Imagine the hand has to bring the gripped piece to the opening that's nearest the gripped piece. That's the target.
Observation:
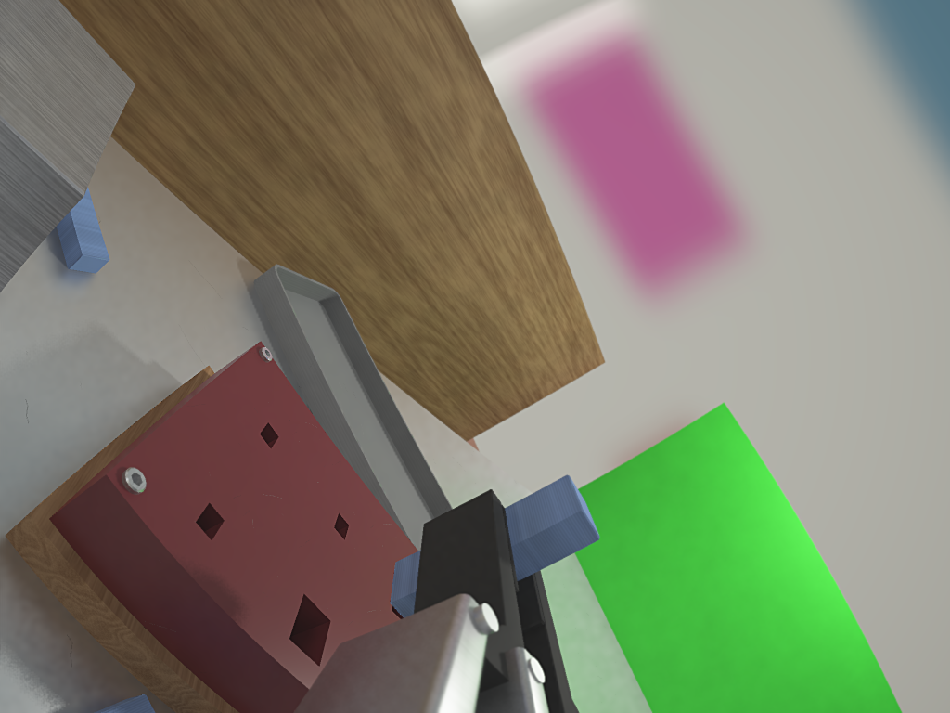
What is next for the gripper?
It's lined up and straight, so slide it straight in.
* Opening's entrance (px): [311, 629]
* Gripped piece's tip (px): [402, 594]
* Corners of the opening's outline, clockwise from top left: [304, 593], [330, 620], [319, 666], [289, 638]
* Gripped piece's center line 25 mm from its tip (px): [484, 556]
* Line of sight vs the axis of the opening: 55°
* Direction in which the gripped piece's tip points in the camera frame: [-0.86, 0.50, 0.11]
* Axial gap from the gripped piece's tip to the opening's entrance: 31.9 mm
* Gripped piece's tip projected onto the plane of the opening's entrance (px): [312, 631]
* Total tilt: 0°
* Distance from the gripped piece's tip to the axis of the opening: 0.8 mm
